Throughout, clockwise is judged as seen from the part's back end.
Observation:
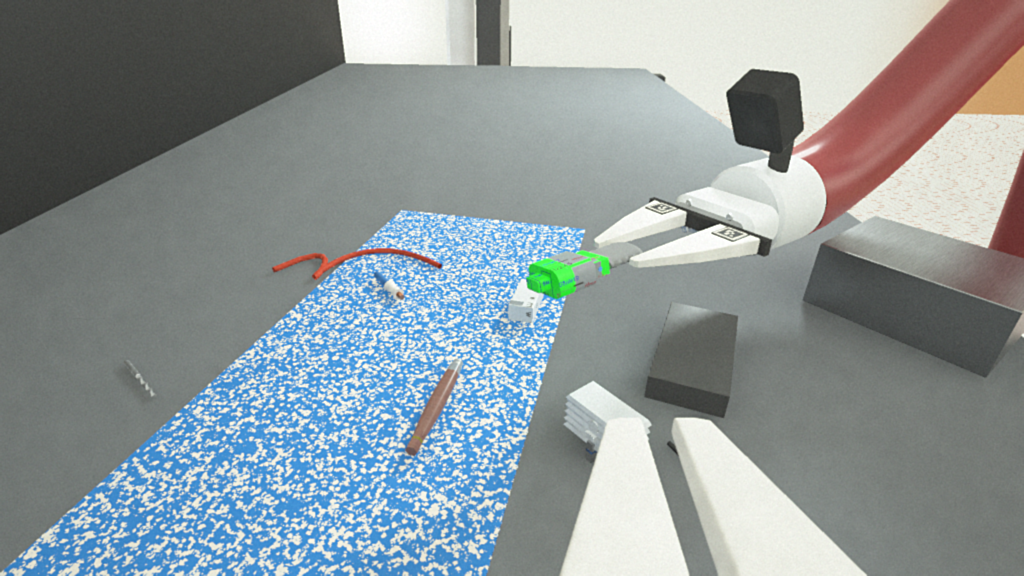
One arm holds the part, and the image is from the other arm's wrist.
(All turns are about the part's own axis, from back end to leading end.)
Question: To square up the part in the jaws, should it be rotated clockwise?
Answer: no

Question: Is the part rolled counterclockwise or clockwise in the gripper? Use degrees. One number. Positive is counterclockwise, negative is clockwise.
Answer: -10
